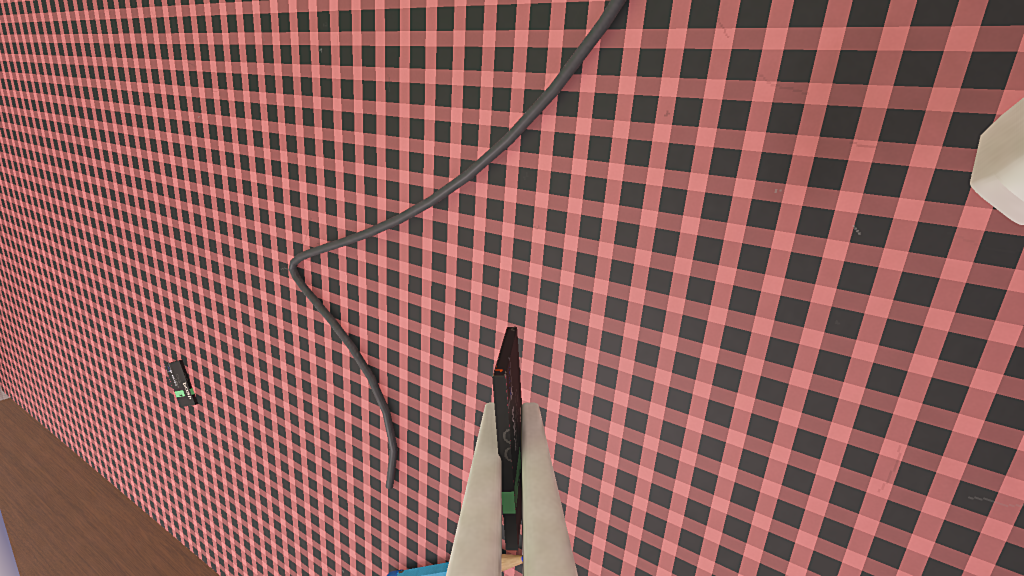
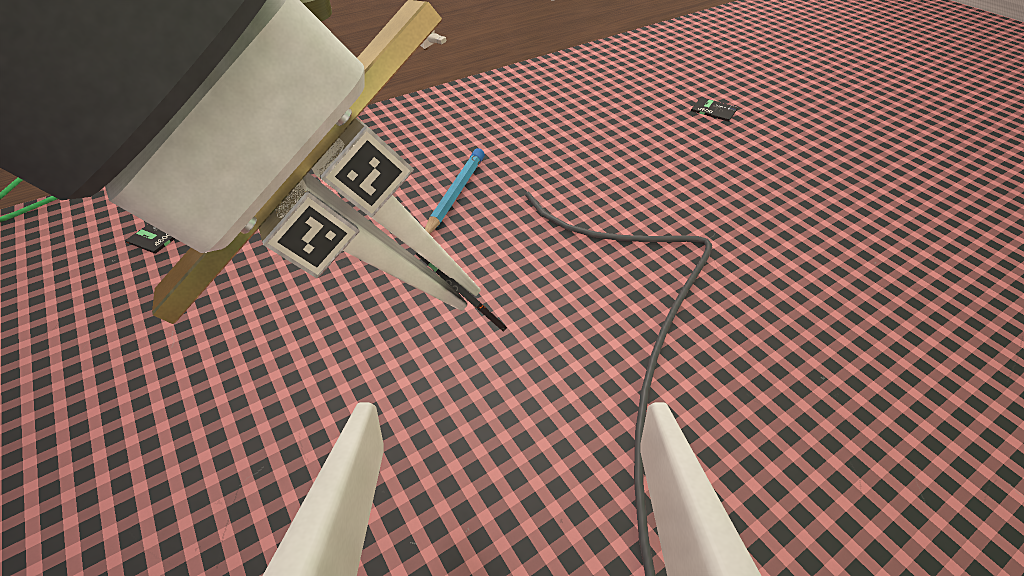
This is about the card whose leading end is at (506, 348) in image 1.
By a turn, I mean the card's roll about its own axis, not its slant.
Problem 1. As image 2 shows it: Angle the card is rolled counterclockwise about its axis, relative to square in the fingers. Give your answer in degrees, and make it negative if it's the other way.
-5
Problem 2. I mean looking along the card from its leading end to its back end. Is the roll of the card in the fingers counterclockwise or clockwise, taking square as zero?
clockwise
